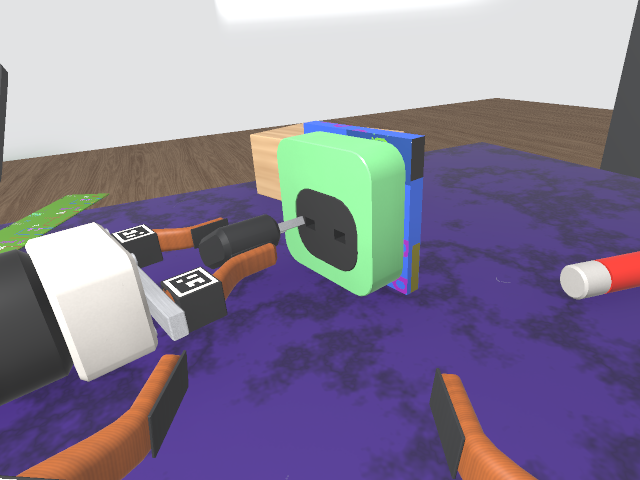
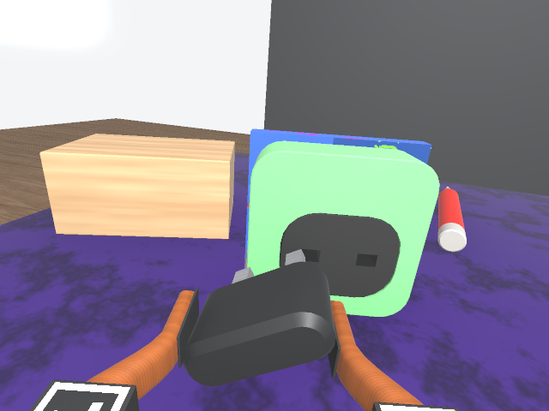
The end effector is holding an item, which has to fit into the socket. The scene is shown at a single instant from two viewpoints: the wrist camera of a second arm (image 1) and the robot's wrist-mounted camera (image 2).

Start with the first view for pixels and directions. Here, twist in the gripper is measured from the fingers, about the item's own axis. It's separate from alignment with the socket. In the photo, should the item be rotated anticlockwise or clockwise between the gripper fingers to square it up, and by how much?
It should be rotated 28° clockwise between the fingers.

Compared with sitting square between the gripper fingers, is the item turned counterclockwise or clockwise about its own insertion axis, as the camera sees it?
Counterclockwise

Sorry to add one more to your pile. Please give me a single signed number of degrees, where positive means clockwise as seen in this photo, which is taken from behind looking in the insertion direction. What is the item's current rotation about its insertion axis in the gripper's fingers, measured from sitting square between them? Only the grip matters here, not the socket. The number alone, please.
-28

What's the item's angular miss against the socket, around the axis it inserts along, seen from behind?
28 degrees counterclockwise

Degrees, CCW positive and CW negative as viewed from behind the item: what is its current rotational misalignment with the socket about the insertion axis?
28°

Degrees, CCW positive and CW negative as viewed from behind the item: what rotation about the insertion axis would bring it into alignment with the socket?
-28°

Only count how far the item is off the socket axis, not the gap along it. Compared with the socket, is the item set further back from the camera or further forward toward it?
Further back

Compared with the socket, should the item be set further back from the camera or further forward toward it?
Further forward

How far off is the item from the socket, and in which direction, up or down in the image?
7.7 mm up

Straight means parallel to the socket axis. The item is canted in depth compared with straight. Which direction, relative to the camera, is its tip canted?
Toward the camera

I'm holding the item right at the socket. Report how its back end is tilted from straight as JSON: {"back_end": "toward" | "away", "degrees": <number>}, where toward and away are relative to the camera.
{"back_end": "away", "degrees": 2}
